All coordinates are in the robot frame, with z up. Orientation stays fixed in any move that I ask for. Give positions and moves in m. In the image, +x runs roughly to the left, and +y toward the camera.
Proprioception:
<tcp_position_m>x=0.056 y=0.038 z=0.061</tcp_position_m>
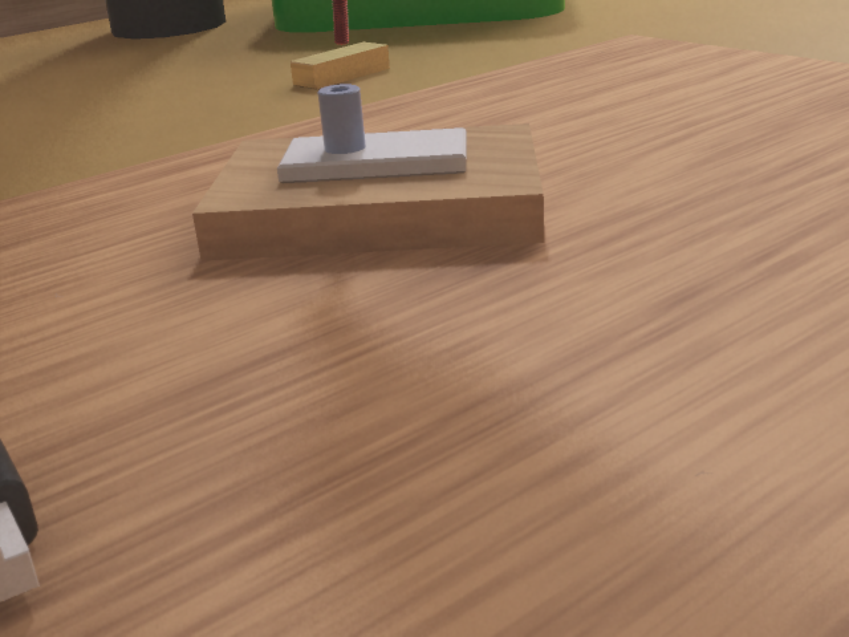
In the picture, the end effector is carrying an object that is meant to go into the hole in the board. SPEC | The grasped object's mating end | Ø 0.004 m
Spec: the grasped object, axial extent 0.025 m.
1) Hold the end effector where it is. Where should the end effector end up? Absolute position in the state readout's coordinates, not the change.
x=0.056 y=0.038 z=0.061
